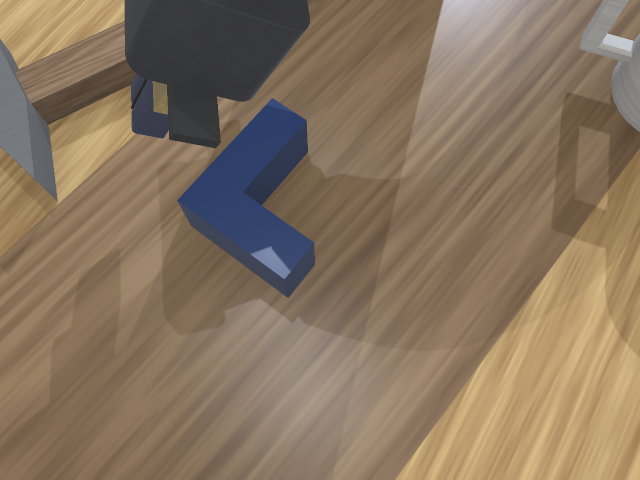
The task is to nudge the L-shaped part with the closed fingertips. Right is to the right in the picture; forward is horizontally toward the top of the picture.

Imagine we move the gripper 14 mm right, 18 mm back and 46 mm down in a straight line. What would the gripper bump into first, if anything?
The L-shaped part
